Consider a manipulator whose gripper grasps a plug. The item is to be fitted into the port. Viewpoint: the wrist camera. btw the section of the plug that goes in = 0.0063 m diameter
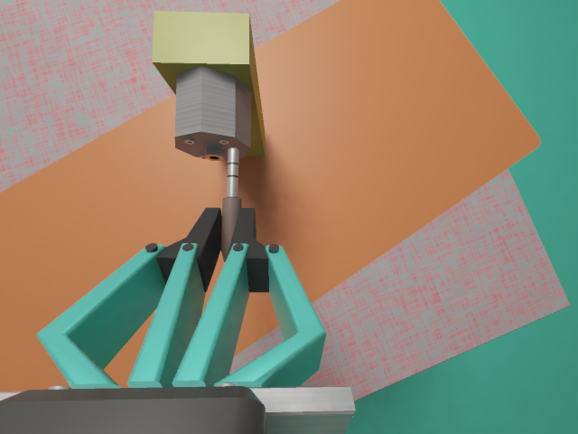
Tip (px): (233, 149)
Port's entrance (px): (214, 157)
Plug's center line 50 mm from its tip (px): (231, 233)
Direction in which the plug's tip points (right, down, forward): [0.01, -1.00, 0.09]
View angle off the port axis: 72°
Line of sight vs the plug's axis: 70°
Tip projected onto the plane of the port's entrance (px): (233, 144)
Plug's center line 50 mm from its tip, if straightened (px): (232, 233)
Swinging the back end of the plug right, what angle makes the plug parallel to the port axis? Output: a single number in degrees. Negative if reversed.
1
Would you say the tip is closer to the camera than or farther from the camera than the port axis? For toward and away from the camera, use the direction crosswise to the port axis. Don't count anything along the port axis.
Closer
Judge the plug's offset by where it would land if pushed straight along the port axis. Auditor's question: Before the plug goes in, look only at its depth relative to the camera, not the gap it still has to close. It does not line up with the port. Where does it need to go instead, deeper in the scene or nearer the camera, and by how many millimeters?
Deeper in the scene, 26.8 mm
